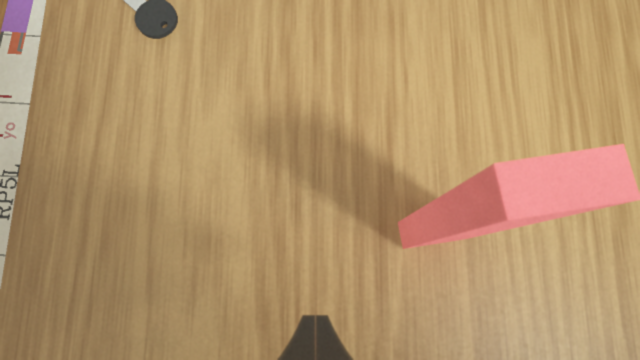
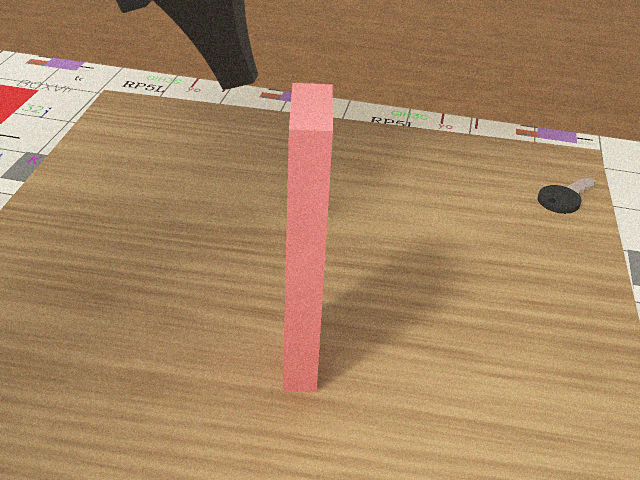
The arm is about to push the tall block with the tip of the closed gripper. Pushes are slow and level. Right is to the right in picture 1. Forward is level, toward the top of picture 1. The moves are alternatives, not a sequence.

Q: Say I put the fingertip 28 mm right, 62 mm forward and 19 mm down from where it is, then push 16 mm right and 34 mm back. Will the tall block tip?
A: Yes.

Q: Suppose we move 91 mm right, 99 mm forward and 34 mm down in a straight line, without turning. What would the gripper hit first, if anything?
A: The tall block
